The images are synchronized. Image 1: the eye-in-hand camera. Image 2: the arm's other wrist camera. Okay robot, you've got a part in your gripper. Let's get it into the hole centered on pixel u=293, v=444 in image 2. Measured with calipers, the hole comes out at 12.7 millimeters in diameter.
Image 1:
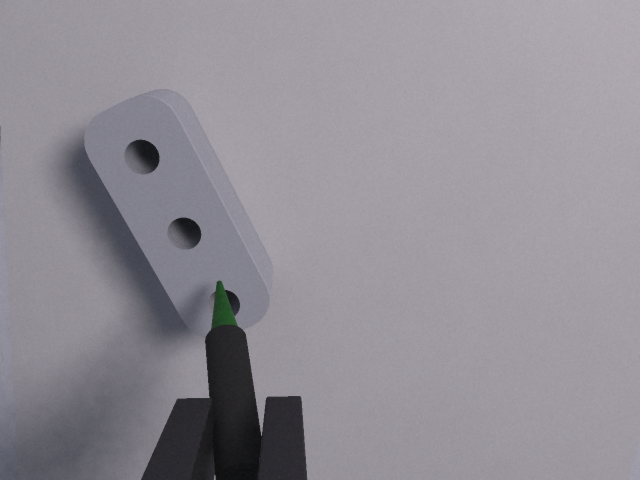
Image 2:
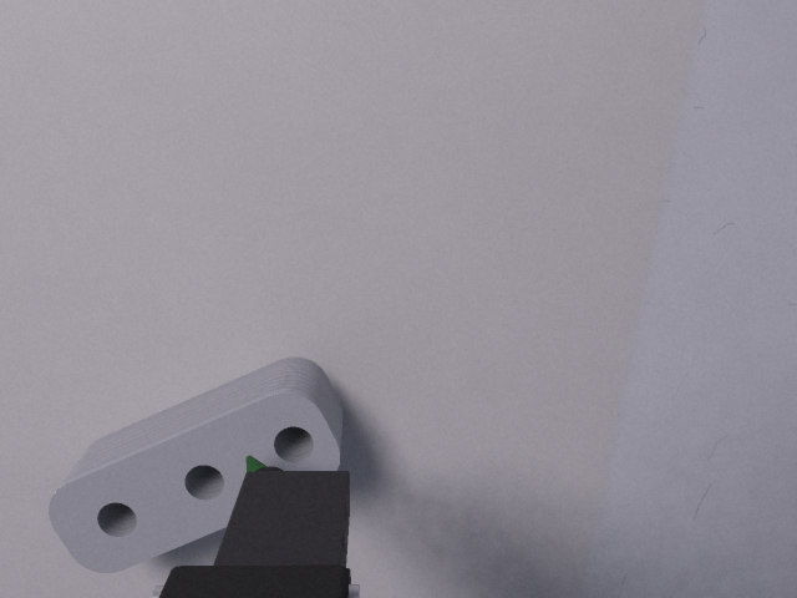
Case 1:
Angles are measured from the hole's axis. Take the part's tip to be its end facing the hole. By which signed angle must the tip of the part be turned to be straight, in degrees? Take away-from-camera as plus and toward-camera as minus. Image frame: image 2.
-14°

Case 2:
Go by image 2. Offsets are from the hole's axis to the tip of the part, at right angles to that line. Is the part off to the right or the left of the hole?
It's off to the left.

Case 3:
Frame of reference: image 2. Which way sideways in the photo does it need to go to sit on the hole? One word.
right

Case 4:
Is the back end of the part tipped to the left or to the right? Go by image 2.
right
